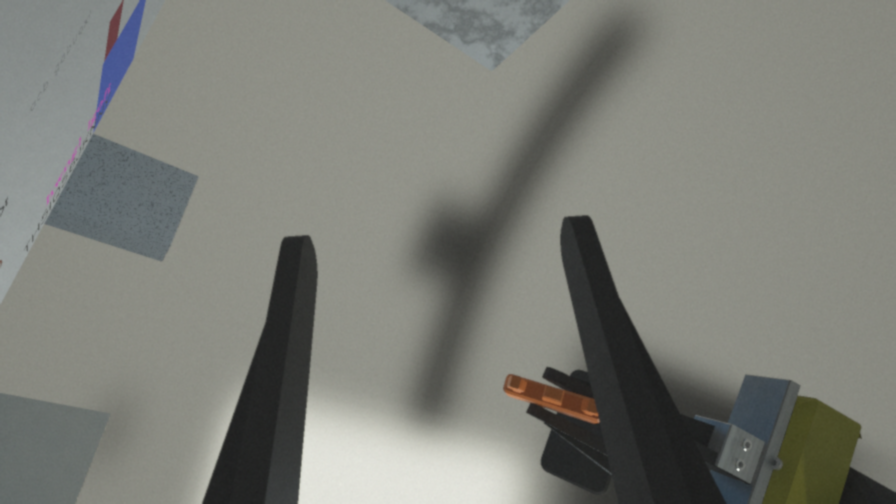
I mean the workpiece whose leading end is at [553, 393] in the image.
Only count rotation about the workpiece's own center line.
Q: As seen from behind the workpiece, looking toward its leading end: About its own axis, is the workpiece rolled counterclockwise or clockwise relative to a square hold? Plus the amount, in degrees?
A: 9 degrees clockwise
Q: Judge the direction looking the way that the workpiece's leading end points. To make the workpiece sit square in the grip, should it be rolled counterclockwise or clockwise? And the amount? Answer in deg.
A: 9 degrees counterclockwise
